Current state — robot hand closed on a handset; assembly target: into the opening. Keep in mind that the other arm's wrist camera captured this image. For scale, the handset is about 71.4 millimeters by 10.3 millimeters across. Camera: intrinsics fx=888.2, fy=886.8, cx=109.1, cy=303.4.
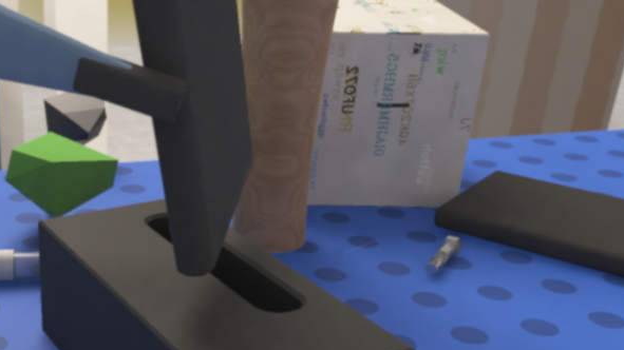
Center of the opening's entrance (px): [217, 256]
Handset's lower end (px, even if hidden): [218, 213]
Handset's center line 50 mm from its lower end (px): [197, 47]
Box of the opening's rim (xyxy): [149, 213, 301, 310]
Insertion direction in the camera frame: [0.00, 0.88, 0.47]
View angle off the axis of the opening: 65°
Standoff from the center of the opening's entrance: 15.7 mm
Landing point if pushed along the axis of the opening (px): [215, 261]
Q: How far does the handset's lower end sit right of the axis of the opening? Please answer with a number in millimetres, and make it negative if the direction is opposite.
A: -0.5
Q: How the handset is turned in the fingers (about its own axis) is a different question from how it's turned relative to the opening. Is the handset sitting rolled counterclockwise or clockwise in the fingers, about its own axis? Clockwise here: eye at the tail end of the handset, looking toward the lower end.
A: Clockwise
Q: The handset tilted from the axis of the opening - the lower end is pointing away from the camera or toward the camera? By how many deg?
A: Away, 7°
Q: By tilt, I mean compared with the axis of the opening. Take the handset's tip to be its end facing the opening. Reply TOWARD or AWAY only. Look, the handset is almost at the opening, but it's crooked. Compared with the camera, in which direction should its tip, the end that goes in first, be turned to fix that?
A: TOWARD
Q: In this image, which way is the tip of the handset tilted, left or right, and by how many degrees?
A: Right, 10 degrees
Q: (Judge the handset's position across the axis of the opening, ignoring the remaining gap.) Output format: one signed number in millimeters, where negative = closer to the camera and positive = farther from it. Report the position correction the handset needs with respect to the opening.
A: 3.8
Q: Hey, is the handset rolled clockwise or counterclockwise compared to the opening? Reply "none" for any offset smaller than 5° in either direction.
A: Clockwise
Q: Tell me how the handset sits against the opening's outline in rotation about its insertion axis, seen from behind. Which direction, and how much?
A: Clockwise, 43 degrees
